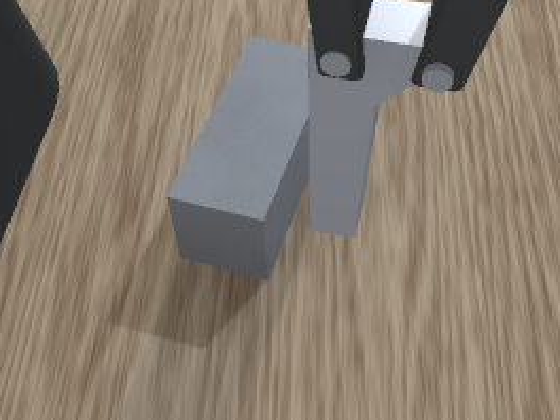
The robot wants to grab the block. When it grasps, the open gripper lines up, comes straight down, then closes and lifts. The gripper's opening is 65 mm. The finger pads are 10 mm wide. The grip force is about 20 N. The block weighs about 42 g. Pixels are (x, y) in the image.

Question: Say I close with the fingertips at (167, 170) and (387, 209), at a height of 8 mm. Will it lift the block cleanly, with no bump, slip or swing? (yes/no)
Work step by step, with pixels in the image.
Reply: Way in: clear.
The fingers overlap it by 20 mm from their tips.
Width at the pads: 25 mm
Once gripped, the pads press on it head-on.
Weight: about 42 g
Center of mass: (259, 152), 8 mm horizontally from the middle of where it's gripped
The pads can hold that.
Answer: yes
